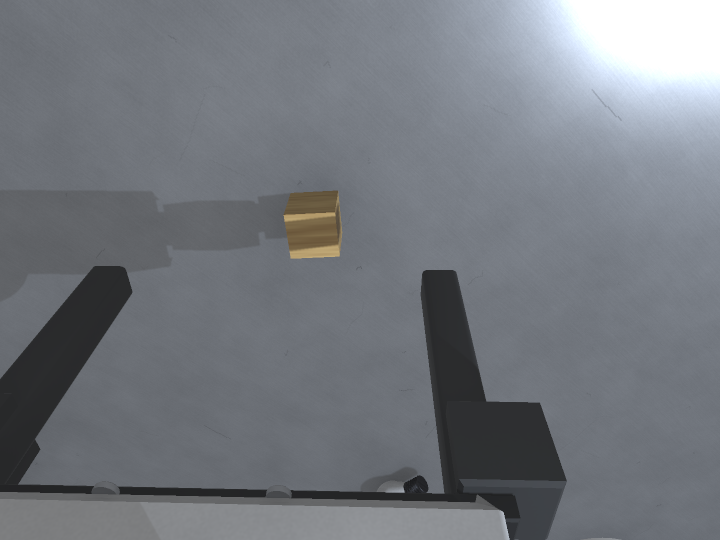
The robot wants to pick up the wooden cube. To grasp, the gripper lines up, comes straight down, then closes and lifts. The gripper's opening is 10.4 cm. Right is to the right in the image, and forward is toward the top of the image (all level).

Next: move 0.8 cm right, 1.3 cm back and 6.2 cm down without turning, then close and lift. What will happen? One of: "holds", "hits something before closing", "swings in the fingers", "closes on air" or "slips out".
holds

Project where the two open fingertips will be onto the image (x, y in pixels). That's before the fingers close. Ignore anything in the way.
(205, 229) and (427, 231)

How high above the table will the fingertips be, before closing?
0.9 cm
